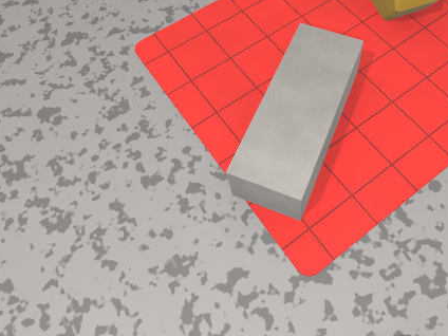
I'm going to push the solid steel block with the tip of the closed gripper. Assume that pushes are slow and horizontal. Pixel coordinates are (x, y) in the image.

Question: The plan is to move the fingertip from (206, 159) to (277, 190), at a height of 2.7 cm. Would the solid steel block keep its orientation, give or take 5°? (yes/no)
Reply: no
